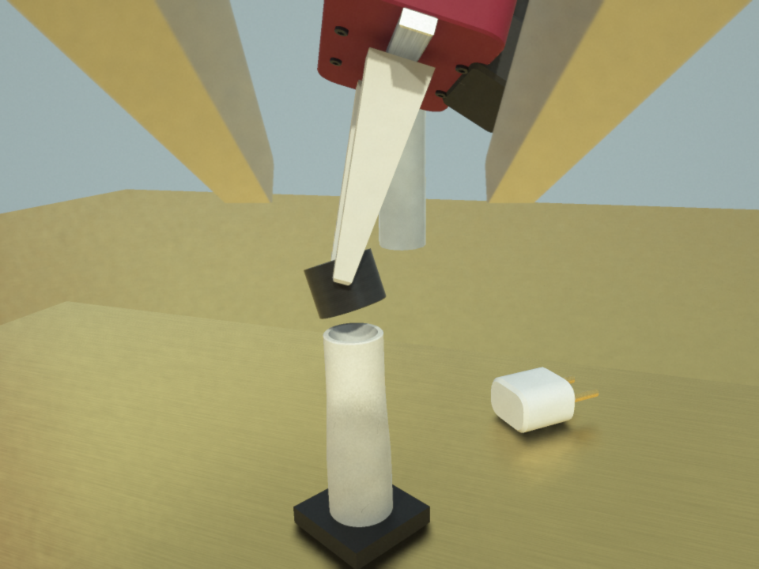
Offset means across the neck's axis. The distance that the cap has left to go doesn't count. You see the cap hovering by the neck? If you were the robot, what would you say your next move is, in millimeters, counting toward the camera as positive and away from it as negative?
+5.6 mm
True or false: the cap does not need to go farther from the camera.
True
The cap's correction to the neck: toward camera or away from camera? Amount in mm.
Toward camera, 5.6 mm.
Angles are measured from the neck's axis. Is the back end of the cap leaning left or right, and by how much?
Left, 16°
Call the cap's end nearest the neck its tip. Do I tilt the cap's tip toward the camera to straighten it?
No.
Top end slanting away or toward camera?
away
